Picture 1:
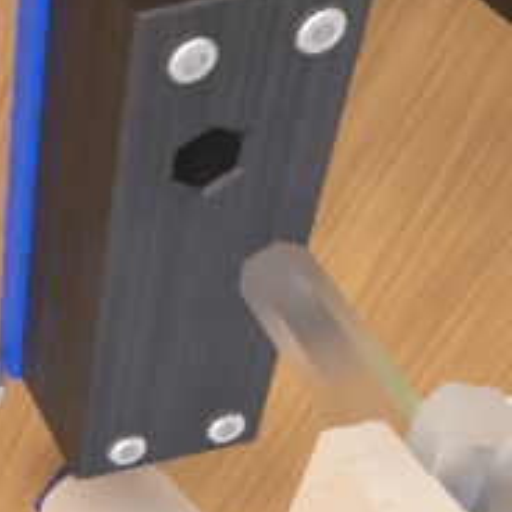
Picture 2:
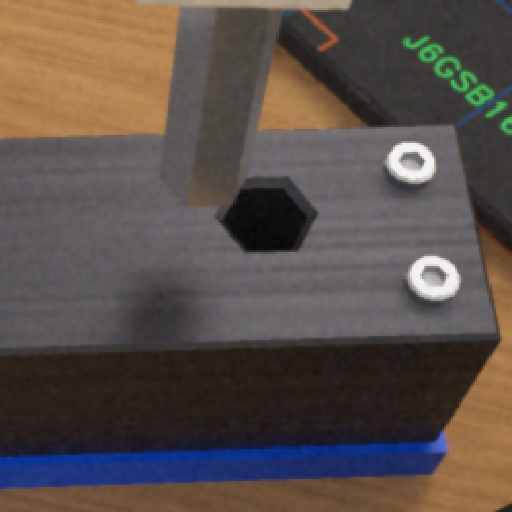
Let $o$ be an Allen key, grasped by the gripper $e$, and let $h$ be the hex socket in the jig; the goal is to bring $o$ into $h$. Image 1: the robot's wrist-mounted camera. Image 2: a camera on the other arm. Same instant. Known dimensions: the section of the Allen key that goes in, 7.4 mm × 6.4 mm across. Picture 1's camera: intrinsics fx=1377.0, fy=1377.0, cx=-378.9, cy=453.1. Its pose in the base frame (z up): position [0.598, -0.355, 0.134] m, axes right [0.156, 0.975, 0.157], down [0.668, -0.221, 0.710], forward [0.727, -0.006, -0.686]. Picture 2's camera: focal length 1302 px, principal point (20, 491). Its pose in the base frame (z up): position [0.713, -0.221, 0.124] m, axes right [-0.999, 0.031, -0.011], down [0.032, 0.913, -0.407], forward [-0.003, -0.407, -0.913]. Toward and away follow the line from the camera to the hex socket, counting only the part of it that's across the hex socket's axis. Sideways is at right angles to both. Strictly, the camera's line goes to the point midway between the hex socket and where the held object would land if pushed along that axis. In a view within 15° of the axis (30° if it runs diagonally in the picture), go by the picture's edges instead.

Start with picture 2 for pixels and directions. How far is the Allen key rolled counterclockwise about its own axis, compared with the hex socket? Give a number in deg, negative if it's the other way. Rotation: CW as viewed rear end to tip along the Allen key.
+2
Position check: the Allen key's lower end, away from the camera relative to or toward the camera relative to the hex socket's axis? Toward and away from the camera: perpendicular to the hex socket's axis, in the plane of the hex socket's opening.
Toward
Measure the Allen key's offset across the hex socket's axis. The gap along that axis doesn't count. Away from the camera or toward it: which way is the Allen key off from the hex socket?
toward
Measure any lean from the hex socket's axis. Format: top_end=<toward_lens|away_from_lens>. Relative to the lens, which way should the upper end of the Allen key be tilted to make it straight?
top_end=toward_lens
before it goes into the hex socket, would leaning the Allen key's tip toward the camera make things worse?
yes
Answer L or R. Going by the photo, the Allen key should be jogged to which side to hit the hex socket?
R
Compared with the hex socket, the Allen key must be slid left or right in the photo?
Right
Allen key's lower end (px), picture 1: (271, 266)
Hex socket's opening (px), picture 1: (210, 162)
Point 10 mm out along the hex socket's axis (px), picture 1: (257, 220)
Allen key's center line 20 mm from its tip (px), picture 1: (368, 404)
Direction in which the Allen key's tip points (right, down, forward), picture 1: [-0.12, -0.72, 0.68]
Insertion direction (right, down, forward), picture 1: [-0.16, -0.71, 0.69]
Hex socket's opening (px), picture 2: (266, 214)
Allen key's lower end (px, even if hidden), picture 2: (203, 178)
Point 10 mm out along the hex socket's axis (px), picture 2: (286, 142)
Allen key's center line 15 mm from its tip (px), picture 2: (226, 42)
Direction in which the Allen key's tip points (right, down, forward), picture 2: [0.02, 0.44, 0.90]
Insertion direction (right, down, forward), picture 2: [0.01, 0.41, 0.91]
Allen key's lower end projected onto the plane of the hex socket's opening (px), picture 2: (191, 244)
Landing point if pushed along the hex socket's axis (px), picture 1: (228, 211)
